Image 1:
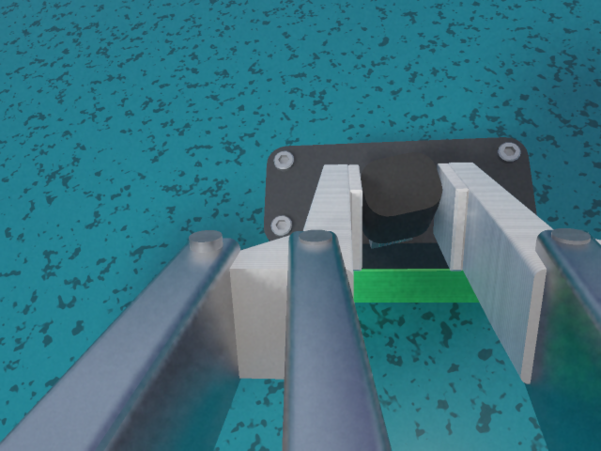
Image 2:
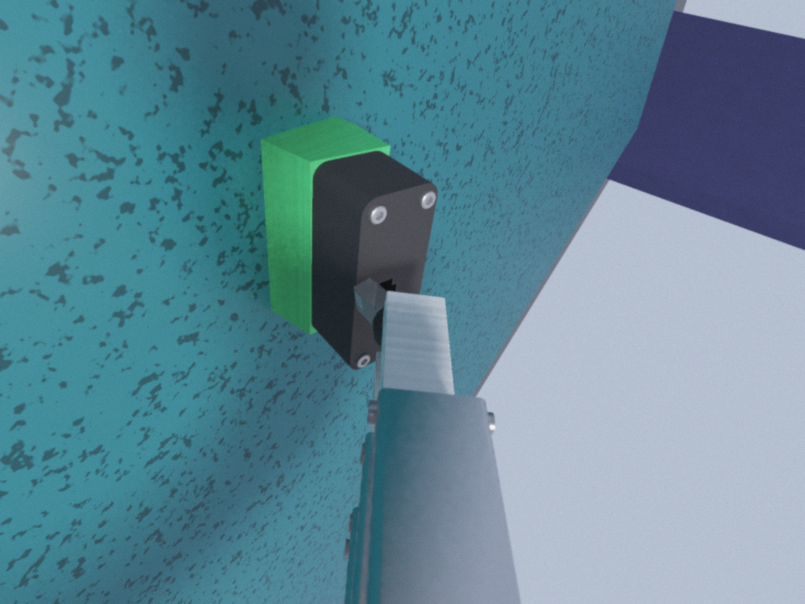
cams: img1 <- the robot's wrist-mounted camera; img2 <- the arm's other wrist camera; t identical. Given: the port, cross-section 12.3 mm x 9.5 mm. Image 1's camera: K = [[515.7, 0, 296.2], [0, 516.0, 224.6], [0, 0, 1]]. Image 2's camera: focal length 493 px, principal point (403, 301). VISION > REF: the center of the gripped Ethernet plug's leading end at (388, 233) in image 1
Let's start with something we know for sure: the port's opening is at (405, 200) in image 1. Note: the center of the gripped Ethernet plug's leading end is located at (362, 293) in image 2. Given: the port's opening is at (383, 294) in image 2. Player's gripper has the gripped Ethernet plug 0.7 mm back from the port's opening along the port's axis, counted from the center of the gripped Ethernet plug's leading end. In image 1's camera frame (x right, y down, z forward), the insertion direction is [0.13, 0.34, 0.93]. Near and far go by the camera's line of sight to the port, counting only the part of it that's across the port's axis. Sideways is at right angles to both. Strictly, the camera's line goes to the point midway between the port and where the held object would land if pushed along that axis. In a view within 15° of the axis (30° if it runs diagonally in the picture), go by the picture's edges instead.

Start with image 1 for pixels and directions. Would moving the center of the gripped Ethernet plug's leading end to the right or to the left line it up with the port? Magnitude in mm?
3.3 mm right
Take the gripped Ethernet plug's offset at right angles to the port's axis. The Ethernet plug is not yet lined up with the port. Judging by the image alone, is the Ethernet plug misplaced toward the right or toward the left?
Toward the left
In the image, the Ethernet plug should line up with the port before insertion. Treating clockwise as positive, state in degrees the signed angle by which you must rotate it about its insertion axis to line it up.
+13°
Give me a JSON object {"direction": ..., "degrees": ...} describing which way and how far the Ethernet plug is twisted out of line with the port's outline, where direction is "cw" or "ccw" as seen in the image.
{"direction": "ccw", "degrees": 13}
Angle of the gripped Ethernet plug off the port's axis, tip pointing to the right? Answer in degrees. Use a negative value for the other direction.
-2
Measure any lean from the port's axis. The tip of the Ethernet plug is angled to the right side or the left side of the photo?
It is angled to the left side.
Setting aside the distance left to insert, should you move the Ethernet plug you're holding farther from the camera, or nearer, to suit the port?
Farther
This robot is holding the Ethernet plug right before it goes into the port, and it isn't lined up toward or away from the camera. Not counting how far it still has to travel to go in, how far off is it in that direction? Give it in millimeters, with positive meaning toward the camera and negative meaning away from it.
+10.8 mm
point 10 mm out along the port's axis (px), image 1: (408, 186)
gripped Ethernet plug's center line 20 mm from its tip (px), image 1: (395, 207)
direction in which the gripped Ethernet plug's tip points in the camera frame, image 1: [0.09, 0.33, 0.94]
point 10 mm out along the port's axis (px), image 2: (400, 310)
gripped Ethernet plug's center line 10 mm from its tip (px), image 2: (380, 310)
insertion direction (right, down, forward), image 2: [-0.63, -0.55, 0.54]
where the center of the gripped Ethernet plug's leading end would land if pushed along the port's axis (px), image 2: (361, 292)
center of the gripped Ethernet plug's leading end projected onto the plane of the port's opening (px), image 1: (388, 234)
